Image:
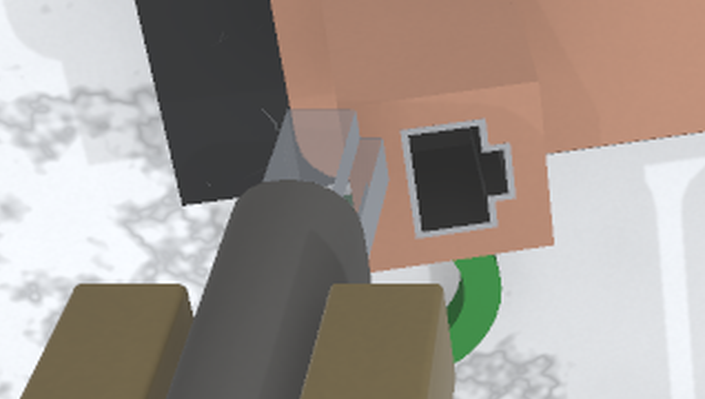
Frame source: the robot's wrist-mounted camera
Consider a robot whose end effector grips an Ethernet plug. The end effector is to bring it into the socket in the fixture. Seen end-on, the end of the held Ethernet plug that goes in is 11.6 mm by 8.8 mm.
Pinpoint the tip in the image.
(330, 157)
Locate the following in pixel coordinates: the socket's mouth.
(450, 179)
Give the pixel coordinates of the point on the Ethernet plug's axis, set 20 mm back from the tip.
(293, 282)
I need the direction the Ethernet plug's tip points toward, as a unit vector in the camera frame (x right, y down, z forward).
[0.00, -0.63, 0.77]
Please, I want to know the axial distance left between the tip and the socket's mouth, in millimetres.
3.1
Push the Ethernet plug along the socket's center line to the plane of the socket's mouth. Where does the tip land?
(328, 140)
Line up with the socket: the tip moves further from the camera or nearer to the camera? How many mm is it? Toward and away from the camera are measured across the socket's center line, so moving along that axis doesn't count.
7.0 mm further
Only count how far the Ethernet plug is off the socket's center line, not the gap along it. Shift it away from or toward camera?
Away
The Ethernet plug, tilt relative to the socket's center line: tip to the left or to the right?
Right
